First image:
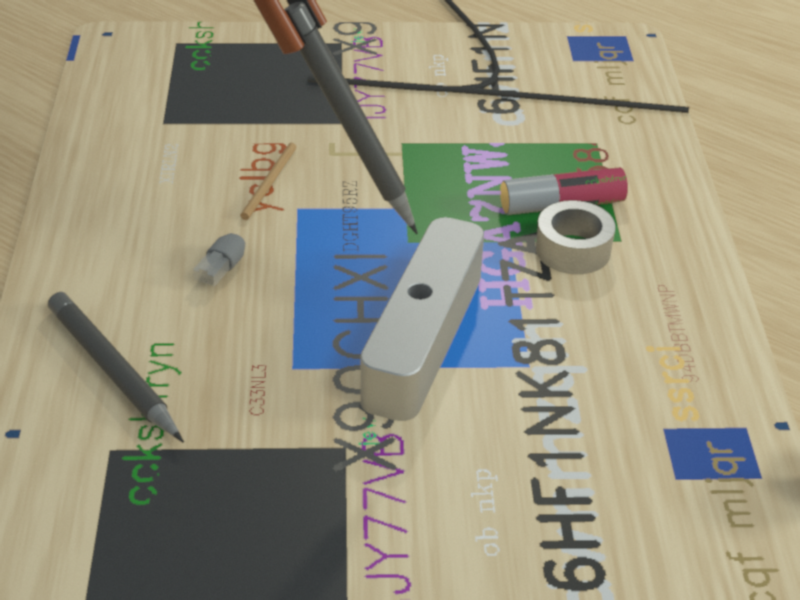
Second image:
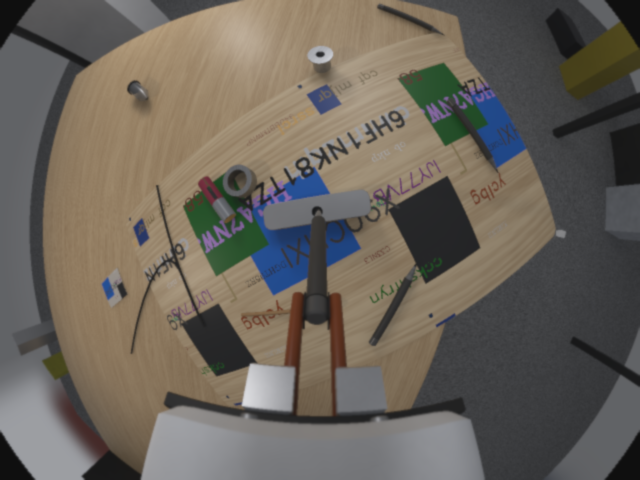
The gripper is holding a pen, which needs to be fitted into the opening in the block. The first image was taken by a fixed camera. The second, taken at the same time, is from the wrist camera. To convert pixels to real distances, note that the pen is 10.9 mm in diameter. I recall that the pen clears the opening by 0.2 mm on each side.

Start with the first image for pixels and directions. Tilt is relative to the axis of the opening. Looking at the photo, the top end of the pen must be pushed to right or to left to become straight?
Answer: right
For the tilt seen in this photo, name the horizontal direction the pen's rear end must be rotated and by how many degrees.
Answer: Right, 28.0°
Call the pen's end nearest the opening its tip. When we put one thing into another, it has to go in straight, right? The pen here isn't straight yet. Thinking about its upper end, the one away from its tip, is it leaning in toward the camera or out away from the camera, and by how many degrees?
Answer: Out away from the camera, 8.5 degrees.
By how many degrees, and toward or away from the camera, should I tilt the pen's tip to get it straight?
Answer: 8.5 degrees, away from the camera.
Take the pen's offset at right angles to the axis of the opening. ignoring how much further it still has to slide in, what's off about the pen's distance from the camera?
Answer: it's too close
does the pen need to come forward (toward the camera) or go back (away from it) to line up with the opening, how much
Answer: back, 5.1 mm
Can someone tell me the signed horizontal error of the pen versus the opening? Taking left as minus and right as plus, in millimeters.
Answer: -2.4 mm
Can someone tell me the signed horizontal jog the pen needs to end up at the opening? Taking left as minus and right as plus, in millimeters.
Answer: +2.4 mm
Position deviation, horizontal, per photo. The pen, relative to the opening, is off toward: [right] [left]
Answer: Left
